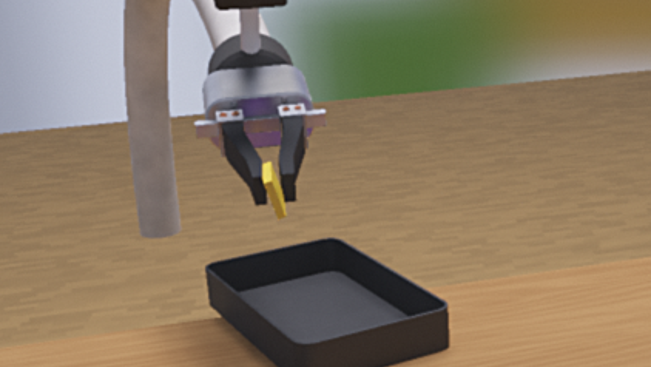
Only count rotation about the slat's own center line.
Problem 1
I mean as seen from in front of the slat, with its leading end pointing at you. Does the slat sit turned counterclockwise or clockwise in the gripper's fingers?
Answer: counterclockwise
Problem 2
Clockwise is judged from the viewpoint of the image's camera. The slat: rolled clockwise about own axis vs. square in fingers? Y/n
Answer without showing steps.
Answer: no
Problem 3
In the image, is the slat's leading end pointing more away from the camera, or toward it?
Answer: toward
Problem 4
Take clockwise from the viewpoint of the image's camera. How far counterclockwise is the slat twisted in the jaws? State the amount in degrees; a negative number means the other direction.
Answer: +15
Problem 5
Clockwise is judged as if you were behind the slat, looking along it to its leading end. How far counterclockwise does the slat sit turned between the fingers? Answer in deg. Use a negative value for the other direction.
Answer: -15
